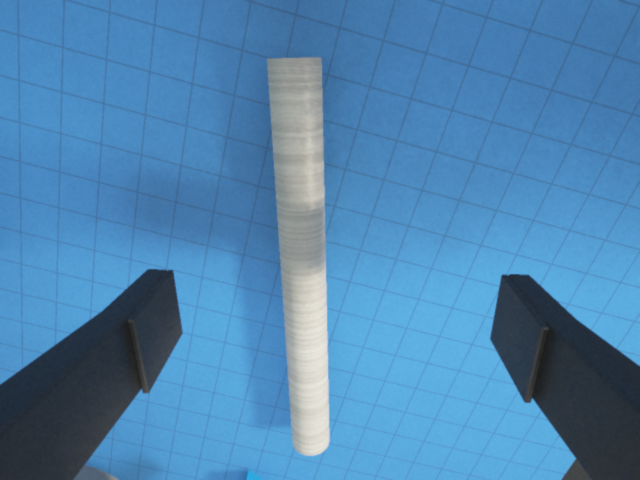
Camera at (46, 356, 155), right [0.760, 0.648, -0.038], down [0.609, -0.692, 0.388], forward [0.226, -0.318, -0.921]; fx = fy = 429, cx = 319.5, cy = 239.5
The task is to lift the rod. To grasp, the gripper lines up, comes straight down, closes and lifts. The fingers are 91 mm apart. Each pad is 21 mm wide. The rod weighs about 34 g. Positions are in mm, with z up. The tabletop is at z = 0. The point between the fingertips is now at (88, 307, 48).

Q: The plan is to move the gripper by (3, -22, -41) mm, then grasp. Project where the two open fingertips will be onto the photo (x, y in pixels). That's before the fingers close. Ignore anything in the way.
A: (190, 287) and (420, 291)

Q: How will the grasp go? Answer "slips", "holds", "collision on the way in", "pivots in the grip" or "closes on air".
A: holds
